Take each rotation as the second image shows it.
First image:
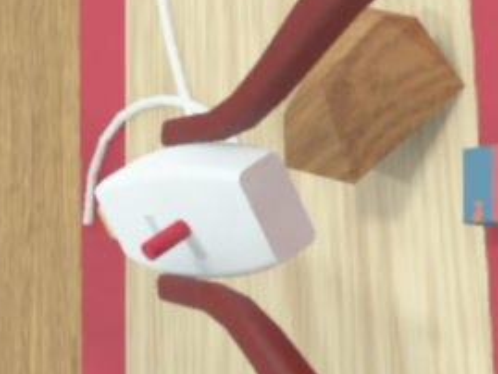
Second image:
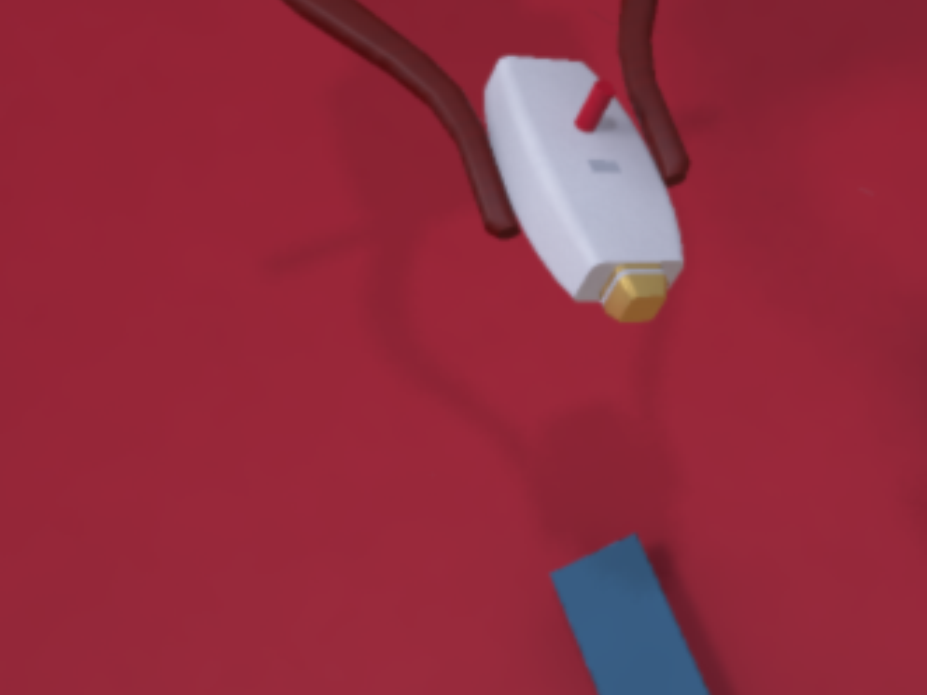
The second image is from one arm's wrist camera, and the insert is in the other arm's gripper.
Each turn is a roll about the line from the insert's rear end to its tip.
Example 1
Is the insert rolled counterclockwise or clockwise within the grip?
clockwise

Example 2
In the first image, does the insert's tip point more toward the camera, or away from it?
away

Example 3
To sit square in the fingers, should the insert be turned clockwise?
no
